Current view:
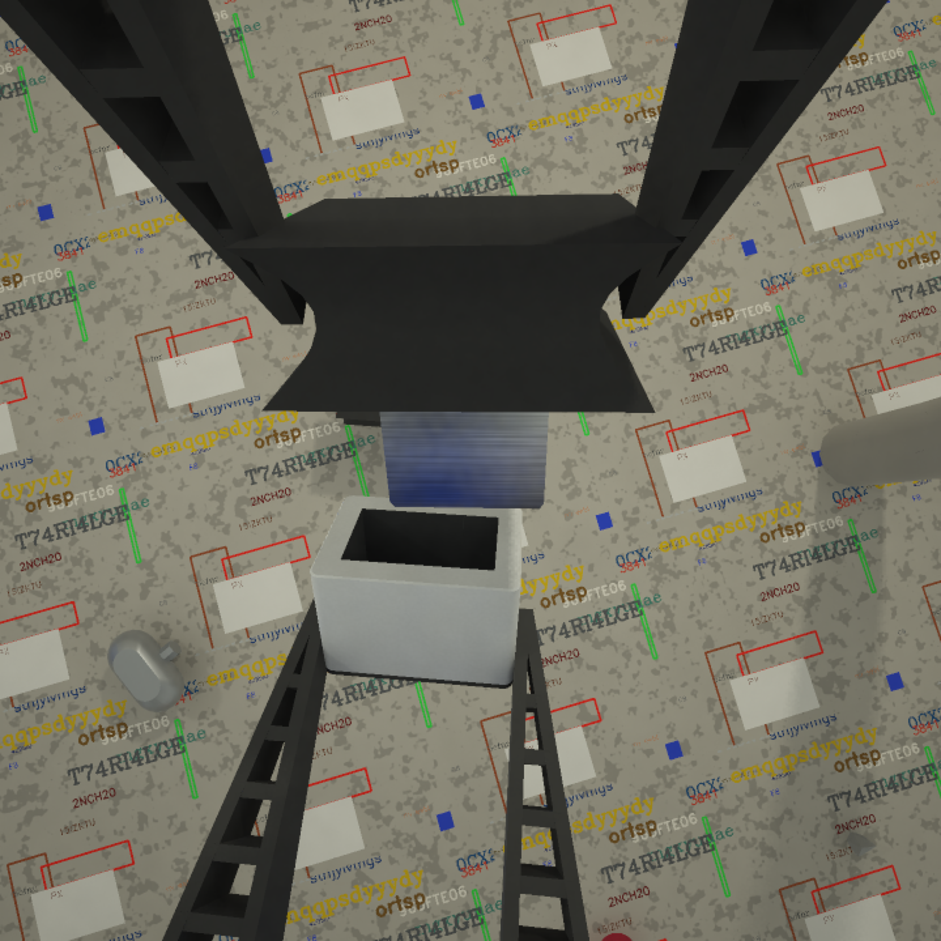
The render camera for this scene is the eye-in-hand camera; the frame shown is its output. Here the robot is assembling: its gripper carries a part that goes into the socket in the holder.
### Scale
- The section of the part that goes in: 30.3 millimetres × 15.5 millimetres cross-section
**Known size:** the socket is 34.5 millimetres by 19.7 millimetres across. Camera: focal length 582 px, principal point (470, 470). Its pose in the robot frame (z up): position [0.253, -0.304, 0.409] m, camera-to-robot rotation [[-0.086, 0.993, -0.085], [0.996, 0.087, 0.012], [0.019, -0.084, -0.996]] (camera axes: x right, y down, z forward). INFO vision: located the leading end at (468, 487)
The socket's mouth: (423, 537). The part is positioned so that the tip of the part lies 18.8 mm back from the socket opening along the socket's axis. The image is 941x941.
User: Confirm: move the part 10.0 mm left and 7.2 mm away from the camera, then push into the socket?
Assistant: Not yet. Tilt the part's rear end 2.2 degrees right, pivoting on its leading end. Then make that move, and push it straight in.
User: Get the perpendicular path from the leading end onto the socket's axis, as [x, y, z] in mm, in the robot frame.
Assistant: [-3.3, -10.5, -5.6]
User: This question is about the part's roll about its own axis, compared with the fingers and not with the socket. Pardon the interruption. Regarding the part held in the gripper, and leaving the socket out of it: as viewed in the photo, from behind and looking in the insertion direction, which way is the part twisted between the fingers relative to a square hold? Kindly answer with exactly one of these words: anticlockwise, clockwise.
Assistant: clockwise
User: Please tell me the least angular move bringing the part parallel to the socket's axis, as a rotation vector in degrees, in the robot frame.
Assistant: [-1, 0, -2]
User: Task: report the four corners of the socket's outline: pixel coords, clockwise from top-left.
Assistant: (362, 508), (498, 517), (494, 570), (340, 559)
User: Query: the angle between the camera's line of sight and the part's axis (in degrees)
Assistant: 56.6 degrees
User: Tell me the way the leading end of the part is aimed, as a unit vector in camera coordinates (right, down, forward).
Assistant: [0.02, 0.85, 0.53]
